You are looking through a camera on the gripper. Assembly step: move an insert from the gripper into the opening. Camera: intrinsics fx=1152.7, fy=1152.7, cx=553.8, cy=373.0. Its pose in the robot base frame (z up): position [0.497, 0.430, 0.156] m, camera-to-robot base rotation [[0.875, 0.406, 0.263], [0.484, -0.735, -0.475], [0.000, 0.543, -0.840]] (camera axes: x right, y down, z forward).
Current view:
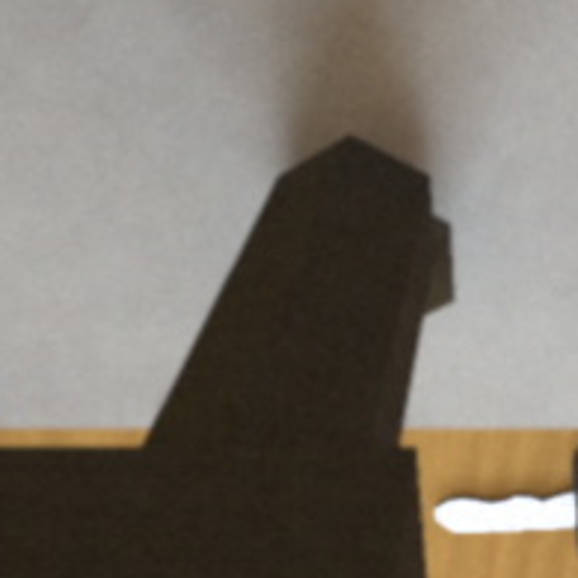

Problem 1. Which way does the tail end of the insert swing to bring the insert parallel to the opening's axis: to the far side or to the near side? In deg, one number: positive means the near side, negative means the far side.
0

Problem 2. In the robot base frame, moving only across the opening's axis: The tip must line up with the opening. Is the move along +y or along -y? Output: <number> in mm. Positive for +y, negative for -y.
-6.6

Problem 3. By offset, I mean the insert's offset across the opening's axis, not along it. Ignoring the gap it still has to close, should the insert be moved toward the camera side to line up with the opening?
No

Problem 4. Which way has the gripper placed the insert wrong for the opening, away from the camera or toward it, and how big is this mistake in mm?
Toward the camera, 7.3 mm.

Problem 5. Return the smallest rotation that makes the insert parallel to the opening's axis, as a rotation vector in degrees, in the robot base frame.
[0, 0, 0]

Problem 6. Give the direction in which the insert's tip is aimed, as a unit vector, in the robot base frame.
[0.00, 0.00, -1.00]

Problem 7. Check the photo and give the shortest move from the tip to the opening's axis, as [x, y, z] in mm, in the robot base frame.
[5.0, -6.6, 0.0]
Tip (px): (358, 216)
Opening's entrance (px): (377, 262)

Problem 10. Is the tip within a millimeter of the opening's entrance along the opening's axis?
No
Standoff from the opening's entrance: 3.4 mm
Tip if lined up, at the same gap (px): (373, 275)
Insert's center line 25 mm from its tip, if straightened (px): (324, 318)
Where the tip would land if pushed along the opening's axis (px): (362, 204)
